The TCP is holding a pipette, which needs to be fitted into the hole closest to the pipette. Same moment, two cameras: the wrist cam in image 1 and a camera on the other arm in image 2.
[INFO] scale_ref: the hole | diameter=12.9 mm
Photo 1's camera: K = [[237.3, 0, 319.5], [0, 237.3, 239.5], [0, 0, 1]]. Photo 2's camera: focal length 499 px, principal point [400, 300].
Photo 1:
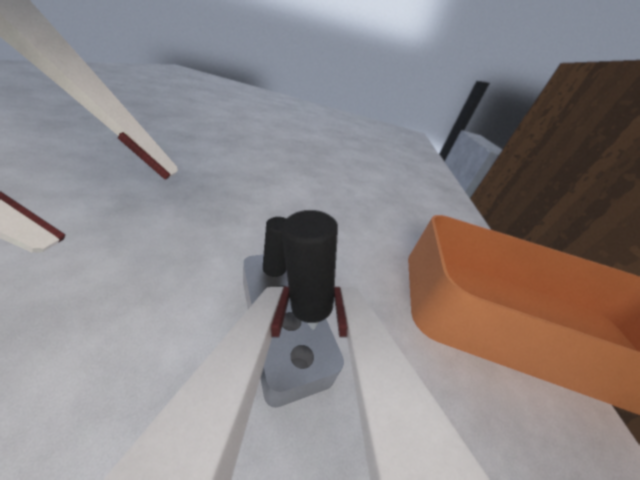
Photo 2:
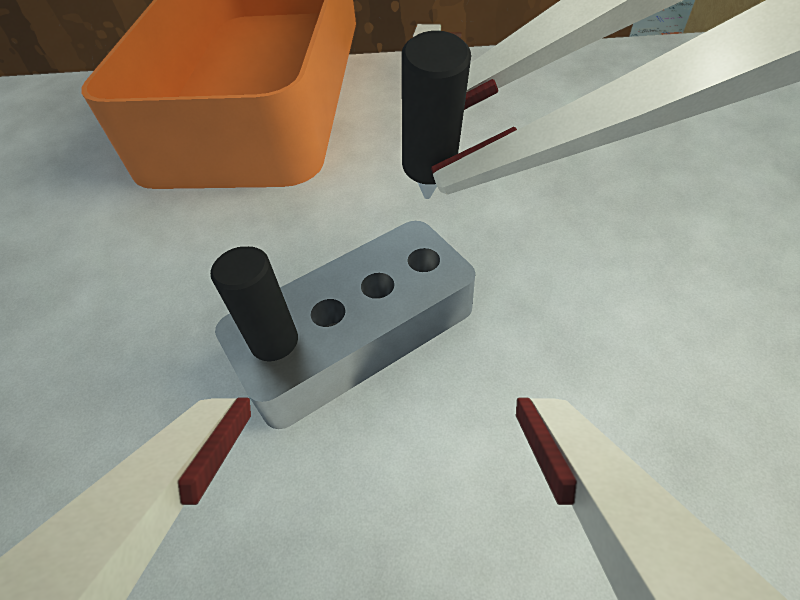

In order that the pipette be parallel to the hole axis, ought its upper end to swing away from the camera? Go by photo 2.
yes

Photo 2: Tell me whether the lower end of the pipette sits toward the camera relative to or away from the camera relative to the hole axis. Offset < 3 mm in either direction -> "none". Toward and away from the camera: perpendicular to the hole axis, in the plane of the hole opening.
none

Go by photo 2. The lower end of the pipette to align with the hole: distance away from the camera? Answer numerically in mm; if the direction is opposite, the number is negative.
0

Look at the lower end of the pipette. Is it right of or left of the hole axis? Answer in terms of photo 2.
right

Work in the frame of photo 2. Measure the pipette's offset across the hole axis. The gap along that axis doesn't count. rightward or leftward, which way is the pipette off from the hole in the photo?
rightward

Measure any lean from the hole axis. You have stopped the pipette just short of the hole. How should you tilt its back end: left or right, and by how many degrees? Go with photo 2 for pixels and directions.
Left, 3°

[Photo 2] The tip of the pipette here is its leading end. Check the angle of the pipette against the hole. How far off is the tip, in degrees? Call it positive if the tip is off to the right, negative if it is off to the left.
-3°
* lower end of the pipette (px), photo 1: [313, 326]
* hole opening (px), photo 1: [302, 356]
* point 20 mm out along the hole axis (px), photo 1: [308, 336]
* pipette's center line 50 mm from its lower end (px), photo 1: [310, 239]
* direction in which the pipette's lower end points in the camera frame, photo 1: [0.00, 0.78, 0.62]
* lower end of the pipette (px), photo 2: [427, 196]
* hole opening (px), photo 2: [423, 259]
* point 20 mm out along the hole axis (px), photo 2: [422, 222]
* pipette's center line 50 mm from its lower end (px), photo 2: [435, 72]
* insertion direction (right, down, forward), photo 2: [0.06, 0.62, 0.79]
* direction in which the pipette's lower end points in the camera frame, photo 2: [0.01, 0.45, 0.89]
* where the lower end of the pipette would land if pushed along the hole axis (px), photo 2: [428, 259]
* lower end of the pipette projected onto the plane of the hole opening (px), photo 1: [301, 360]
